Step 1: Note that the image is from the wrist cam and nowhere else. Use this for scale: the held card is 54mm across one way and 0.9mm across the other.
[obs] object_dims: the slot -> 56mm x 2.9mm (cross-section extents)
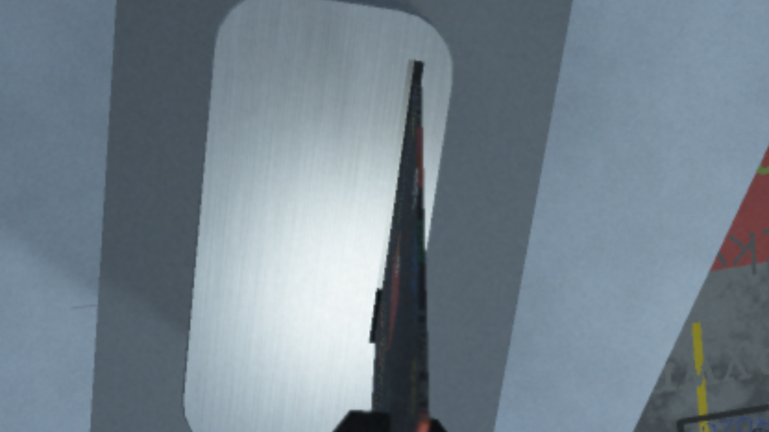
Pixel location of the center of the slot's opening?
(395, 207)

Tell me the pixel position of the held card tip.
(396, 213)

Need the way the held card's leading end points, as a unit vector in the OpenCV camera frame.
[-0.02, -0.51, 0.86]

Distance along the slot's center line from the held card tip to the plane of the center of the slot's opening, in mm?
Can't tell exactly from nearly end-on: probably 1 to 20 mm. A side view would help.

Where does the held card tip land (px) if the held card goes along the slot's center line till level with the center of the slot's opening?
(395, 204)

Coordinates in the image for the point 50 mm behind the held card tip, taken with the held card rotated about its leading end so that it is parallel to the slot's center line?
(405, 307)

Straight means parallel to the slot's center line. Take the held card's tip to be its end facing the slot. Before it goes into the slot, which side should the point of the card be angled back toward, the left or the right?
It should be angled back toward the left.

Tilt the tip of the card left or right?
Left

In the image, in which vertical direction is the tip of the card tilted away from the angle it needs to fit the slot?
Up

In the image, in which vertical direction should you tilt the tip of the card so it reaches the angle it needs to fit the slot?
Down

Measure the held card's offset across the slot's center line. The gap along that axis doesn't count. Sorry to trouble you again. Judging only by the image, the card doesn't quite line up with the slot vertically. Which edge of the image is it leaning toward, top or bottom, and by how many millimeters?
Top, 0.7 mm

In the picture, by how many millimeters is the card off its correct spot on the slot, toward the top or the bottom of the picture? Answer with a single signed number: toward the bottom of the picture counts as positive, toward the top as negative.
-0.7 mm

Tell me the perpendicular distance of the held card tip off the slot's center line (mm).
0.7 mm
